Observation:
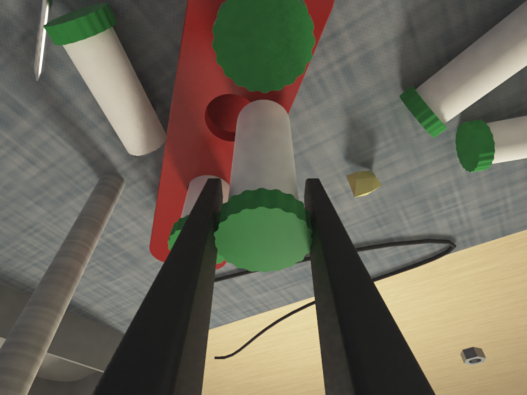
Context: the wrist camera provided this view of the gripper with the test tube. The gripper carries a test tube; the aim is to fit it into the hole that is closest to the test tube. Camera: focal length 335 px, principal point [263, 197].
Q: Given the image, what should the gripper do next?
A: Move the test tube 13 mm left and 2 mm away from the camera. Then push it straight in.
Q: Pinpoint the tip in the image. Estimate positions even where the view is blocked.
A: [263, 123]
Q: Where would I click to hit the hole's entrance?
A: [231, 118]
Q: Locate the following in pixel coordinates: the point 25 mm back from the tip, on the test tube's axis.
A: [263, 161]
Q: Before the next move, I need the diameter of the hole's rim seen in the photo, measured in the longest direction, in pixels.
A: 53
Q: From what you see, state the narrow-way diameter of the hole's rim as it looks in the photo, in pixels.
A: 47
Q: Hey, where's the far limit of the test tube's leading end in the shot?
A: [261, 142]
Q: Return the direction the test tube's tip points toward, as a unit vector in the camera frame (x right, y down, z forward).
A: [0.00, -0.67, 0.74]
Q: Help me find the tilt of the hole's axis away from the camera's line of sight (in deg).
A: 29
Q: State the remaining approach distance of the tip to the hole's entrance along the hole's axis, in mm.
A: 4 mm
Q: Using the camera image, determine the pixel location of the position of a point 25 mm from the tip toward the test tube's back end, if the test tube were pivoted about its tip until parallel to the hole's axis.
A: [263, 161]
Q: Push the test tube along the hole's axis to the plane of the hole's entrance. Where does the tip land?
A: [263, 117]
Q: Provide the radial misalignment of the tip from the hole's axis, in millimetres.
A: 13
